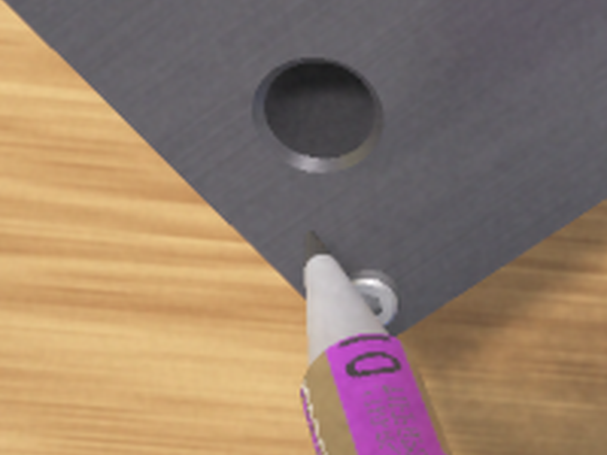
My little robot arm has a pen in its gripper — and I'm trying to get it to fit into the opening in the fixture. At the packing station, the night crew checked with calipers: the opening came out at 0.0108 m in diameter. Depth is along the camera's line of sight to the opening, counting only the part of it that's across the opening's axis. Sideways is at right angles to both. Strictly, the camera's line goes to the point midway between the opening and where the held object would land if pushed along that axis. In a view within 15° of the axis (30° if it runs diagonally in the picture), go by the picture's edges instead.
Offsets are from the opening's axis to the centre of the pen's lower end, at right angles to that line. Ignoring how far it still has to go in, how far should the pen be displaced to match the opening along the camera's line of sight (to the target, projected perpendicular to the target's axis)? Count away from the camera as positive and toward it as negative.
-9 mm

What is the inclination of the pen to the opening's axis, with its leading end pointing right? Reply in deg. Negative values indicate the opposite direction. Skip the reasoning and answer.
-21

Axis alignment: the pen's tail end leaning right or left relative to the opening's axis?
right

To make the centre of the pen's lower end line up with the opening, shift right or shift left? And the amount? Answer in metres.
left, 0.003 m

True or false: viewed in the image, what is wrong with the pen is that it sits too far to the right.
True

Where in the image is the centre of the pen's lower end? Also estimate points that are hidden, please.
[310, 234]

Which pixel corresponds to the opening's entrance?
[317, 115]

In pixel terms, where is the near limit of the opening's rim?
[335, 70]
